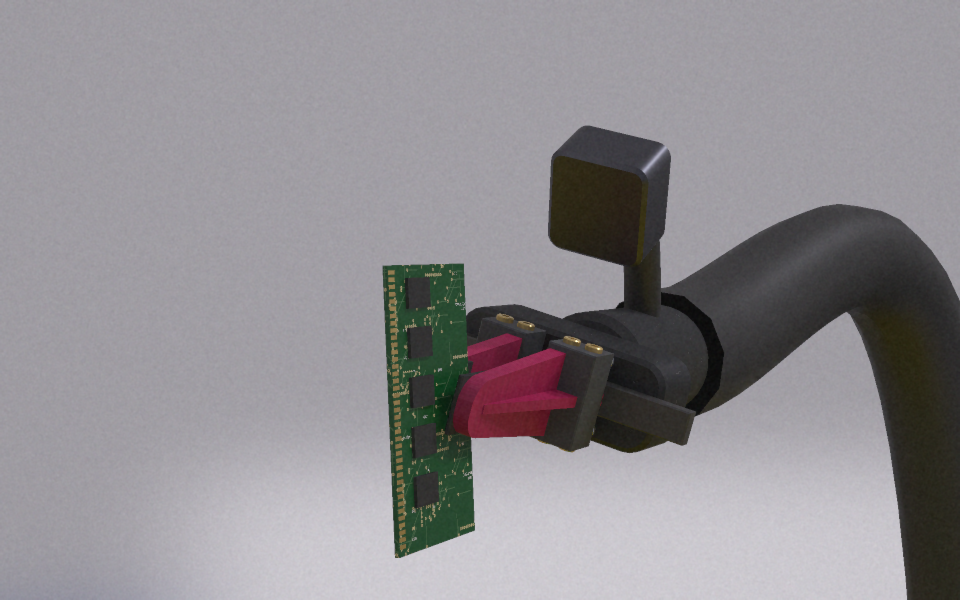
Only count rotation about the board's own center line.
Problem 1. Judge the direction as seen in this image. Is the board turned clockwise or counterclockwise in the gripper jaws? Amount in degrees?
counterclockwise, 19 deg
